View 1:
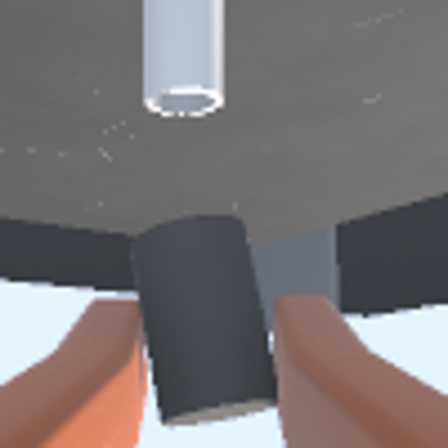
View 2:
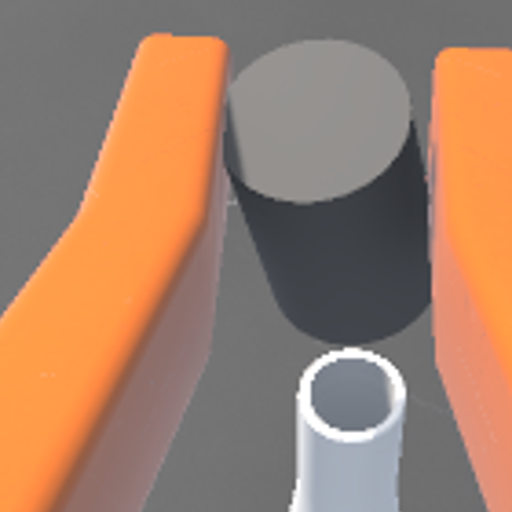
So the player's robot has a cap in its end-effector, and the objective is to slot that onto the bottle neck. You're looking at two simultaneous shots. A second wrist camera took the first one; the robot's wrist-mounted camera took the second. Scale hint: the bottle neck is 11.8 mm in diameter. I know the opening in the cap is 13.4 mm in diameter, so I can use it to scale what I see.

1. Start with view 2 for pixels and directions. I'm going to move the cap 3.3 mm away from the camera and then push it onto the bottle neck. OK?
Not yet. That move goes the wrong way. Swing the cap's back end 10° right and 4° away from the camera, pivoting on its leading end. Move the cap 3.3 mm toward the camera. Then slide it straight on.
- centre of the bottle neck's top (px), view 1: (183, 102)
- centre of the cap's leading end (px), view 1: (186, 234)
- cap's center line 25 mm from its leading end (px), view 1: (218, 398)
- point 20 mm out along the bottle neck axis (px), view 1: (184, 232)
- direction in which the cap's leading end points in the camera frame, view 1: [-0.17, -0.95, 0.26]
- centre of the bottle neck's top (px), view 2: (352, 394)
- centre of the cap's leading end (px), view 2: (356, 270)
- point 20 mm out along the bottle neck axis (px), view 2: (358, 295)
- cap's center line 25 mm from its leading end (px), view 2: (317, 132)
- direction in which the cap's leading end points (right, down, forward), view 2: [0.10, 0.50, 0.86]
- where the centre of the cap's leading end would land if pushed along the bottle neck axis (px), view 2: (350, 368)
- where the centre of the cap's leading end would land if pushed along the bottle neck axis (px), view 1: (185, 110)
